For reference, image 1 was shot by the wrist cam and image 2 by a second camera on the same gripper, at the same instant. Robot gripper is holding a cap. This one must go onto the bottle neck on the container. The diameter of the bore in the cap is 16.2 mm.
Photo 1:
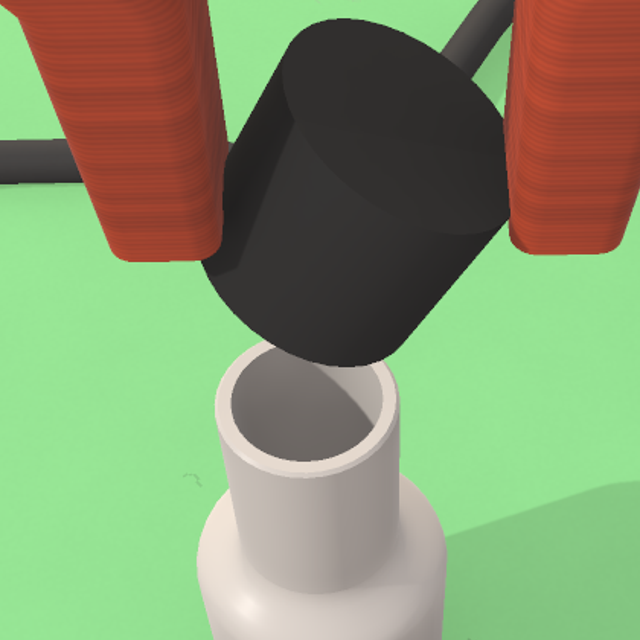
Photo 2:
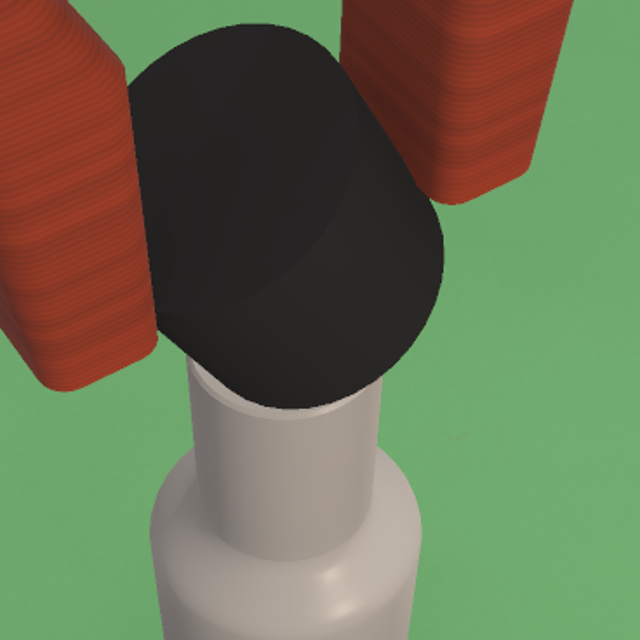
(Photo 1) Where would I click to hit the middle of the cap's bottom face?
(307, 267)
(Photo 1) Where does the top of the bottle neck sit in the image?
(306, 399)
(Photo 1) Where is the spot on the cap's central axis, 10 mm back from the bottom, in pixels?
(367, 182)
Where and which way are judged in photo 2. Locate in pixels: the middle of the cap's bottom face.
(314, 282)
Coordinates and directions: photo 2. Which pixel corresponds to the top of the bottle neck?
(285, 338)
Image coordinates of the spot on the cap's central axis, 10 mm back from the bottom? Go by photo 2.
(253, 214)
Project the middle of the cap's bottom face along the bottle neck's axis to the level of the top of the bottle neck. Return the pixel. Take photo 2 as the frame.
(312, 381)
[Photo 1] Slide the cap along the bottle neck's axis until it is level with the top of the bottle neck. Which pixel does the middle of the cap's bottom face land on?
(314, 354)
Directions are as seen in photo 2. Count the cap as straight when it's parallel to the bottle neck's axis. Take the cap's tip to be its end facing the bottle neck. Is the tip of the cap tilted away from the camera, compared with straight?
Yes
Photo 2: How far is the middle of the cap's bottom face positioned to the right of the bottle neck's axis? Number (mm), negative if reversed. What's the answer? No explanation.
2.2
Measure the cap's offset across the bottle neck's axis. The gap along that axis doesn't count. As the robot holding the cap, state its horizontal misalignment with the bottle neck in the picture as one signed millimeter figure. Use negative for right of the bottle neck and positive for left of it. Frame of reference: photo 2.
-2.2 mm
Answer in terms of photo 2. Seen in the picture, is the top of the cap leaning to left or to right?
left
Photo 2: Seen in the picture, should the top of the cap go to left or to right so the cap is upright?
right
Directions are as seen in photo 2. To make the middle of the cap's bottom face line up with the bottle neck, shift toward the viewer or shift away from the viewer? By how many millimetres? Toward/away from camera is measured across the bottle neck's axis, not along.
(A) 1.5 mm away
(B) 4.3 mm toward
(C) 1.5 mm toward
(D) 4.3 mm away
D
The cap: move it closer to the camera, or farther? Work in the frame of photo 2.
Farther
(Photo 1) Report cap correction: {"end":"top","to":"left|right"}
{"end":"top","to":"left"}
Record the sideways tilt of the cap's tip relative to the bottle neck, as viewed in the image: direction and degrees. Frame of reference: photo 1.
Left, 28.8°
